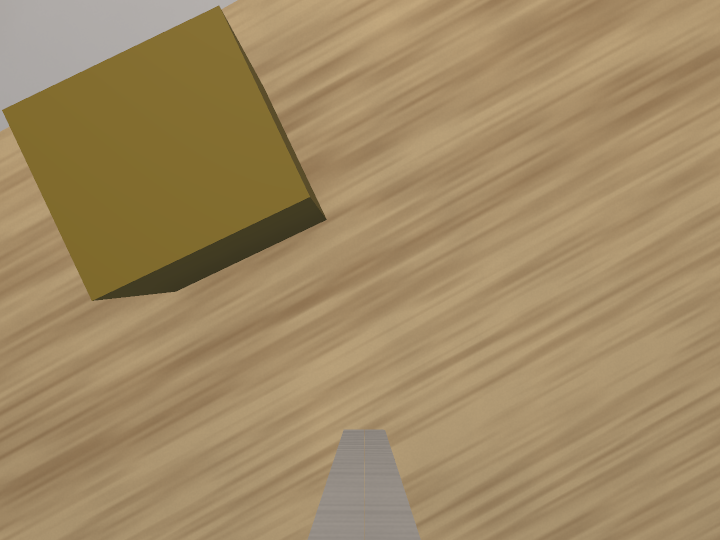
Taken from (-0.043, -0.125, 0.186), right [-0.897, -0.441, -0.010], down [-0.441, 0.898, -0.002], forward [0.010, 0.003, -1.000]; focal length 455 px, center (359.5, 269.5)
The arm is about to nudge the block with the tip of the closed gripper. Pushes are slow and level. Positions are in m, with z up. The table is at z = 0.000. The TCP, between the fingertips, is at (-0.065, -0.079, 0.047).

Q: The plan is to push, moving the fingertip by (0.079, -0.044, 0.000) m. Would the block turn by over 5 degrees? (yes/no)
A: no

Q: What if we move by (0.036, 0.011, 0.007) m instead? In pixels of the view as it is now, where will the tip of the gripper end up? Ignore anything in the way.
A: (235, 424)

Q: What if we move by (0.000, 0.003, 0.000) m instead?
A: (359, 449)

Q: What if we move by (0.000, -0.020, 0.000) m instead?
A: (393, 379)

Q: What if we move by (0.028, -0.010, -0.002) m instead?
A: (298, 366)

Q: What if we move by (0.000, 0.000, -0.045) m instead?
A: (364, 397)

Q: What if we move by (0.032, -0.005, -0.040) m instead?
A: (296, 354)
